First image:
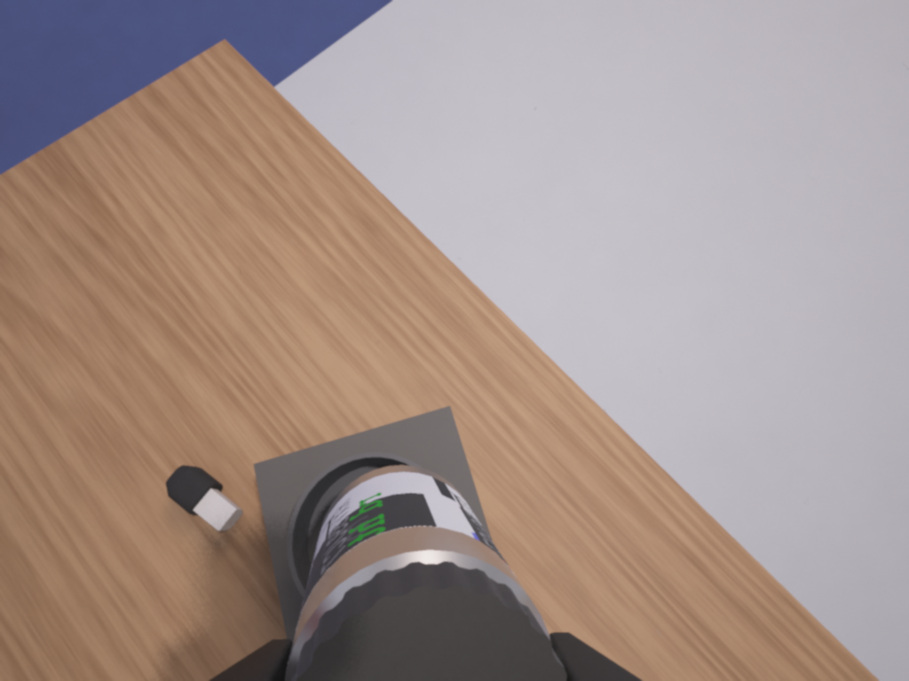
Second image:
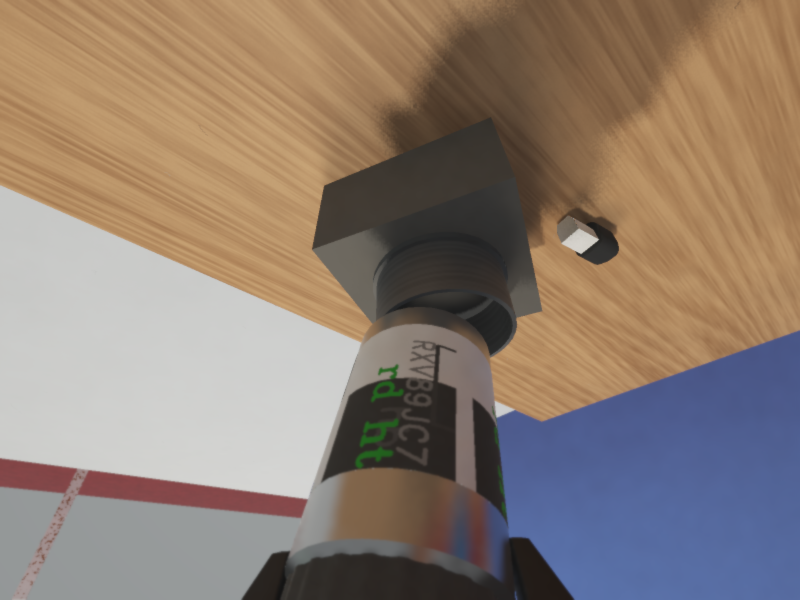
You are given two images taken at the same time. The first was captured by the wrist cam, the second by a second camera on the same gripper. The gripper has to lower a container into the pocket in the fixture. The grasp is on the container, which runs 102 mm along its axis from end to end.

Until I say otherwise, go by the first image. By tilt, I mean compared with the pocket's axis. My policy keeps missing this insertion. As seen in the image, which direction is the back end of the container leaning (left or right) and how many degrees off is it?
Right, 7 degrees

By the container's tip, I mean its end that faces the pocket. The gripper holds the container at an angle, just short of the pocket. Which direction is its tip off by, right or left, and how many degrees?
Left, 7 degrees

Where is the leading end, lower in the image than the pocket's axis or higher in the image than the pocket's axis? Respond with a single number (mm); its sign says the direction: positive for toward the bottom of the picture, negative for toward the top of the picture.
1.4

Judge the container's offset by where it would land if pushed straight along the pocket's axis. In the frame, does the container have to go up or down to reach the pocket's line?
It has to go up in the frame.

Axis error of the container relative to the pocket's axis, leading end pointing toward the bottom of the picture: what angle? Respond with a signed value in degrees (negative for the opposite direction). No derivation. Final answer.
-18

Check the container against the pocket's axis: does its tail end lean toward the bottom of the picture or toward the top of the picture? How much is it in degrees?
Down, 18°
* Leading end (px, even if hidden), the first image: [398, 541]
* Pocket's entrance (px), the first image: [372, 537]
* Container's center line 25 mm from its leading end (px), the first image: [403, 568]
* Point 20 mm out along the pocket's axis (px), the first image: [366, 538]
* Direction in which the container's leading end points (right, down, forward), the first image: [-0.16, 0.02, 0.99]
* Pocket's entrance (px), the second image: [445, 335]
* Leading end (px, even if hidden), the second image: [423, 357]
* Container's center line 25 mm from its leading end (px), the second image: [419, 400]
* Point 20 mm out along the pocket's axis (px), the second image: [450, 373]
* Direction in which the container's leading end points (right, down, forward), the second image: [0.13, -0.54, 0.83]
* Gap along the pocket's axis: 11.9 mm
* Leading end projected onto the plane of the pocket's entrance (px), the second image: [422, 335]
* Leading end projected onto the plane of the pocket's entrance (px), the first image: [400, 541]
